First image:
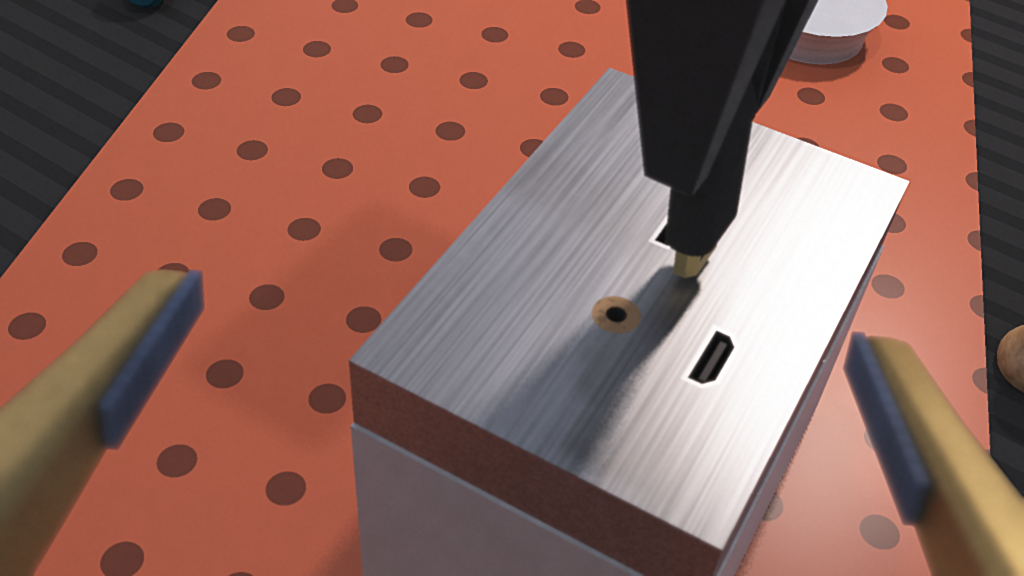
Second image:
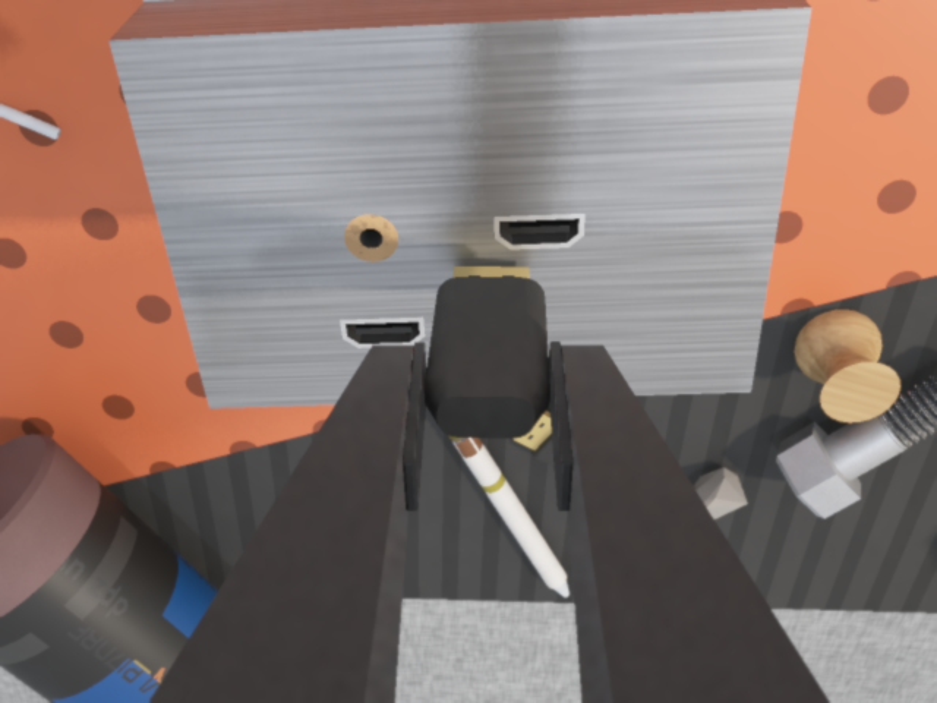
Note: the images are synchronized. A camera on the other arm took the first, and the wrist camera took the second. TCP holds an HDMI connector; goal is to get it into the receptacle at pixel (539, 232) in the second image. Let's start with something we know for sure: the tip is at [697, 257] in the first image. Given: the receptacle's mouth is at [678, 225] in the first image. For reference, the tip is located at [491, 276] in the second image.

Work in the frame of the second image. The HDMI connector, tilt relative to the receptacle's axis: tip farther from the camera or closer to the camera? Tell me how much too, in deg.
4.4° farther

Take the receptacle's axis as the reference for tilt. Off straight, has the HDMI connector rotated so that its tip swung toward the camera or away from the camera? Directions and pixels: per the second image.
Away from the camera
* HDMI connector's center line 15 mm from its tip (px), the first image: [704, 205]

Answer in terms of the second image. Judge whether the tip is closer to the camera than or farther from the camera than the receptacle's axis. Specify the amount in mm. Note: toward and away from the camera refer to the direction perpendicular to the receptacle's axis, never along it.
7.9 mm farther

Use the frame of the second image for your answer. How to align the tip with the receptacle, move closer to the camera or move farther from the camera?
closer

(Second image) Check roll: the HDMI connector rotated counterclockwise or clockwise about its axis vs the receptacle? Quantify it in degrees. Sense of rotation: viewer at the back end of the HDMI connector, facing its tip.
2.1° clockwise

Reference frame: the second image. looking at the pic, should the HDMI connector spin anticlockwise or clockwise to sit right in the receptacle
anticlockwise
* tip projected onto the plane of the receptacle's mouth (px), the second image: [491, 271]
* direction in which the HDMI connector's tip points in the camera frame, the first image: [0.02, 0.69, 0.72]
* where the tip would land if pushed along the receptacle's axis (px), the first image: [695, 264]

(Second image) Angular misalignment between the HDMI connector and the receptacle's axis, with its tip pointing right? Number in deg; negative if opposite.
1.2

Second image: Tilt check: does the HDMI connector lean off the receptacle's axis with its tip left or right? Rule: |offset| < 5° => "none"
none
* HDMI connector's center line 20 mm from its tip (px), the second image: [489, 332]
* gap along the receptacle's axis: 2.1 mm
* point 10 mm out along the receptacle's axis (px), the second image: [541, 260]
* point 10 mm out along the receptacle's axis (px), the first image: [686, 191]

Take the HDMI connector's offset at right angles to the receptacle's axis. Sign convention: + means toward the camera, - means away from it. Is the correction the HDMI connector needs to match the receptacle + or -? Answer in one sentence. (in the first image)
The correction is -.

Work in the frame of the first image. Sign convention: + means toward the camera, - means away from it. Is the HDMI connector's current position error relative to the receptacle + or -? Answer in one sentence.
The error is +.
